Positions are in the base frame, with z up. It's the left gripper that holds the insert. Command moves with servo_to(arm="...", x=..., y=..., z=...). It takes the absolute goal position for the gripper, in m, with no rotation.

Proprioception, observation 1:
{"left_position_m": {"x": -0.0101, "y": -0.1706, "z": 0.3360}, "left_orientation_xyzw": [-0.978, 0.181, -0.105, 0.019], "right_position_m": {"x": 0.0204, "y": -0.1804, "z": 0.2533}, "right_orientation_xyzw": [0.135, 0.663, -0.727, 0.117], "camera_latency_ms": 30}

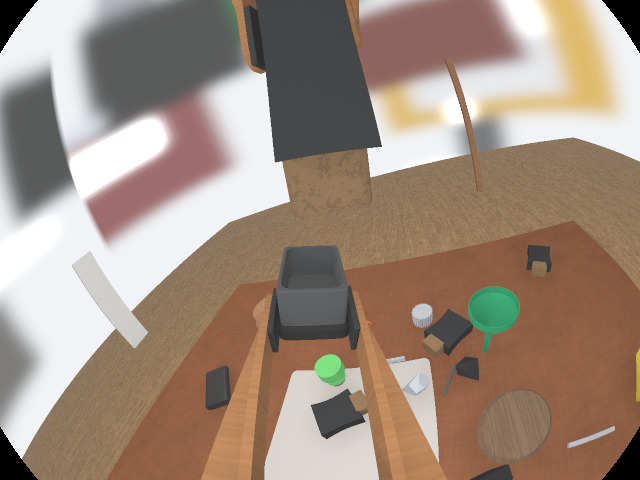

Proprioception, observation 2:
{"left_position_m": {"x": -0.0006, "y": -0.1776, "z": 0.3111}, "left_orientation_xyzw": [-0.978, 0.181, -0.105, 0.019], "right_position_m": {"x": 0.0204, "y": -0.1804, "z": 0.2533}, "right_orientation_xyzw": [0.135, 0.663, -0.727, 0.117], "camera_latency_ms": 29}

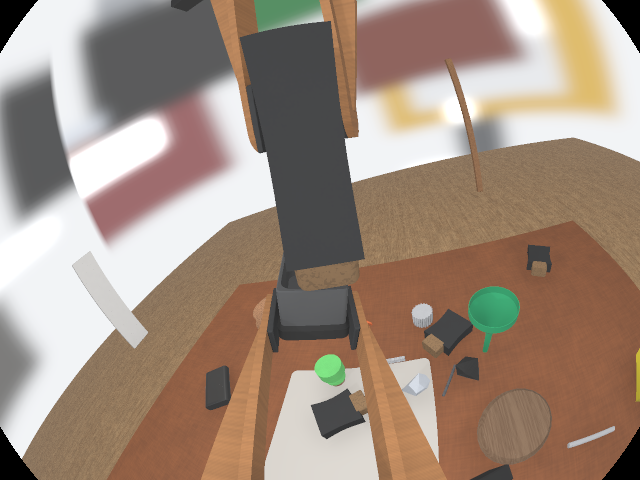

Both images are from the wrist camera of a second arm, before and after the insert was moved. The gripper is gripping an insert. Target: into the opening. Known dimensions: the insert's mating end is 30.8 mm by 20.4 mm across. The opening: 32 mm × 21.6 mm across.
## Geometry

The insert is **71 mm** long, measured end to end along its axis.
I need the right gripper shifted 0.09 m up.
servo_to(arm="right", x=0.0204, y=-0.1804, z=0.3433)
